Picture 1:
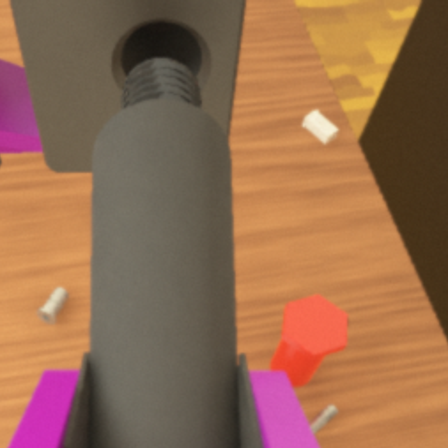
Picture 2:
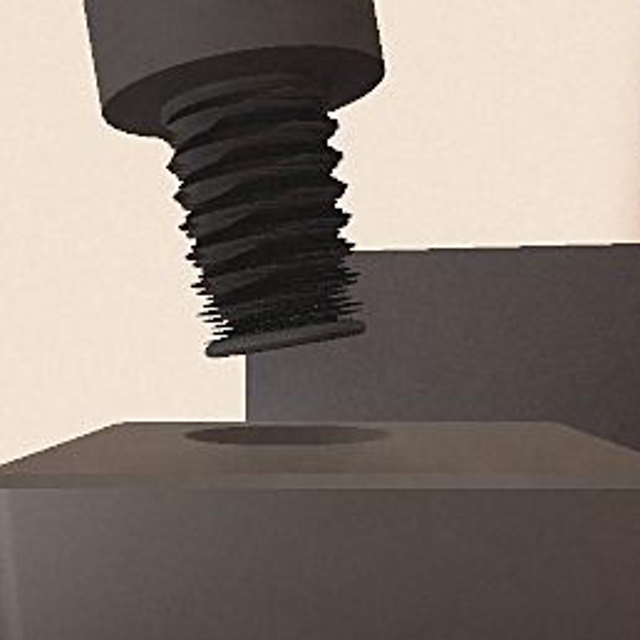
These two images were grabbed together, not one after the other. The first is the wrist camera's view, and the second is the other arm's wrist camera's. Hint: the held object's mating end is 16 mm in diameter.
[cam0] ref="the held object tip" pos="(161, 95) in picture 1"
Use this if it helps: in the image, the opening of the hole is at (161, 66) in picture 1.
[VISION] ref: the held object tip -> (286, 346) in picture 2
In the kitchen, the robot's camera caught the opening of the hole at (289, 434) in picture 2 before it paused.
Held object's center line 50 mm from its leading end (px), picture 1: (162, 281)
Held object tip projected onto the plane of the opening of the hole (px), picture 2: (288, 434)
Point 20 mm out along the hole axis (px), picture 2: (286, 211)
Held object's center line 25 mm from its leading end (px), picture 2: (237, 52)
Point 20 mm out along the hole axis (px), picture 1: (161, 141)
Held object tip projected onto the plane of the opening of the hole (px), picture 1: (161, 66)
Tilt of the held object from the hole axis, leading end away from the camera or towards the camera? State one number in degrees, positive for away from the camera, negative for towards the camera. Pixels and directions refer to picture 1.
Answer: 9
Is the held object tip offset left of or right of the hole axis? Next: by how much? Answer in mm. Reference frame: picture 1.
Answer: 0 mm
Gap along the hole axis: 8 mm
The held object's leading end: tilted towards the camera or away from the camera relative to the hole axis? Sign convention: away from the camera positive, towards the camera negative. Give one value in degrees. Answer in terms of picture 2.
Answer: -1
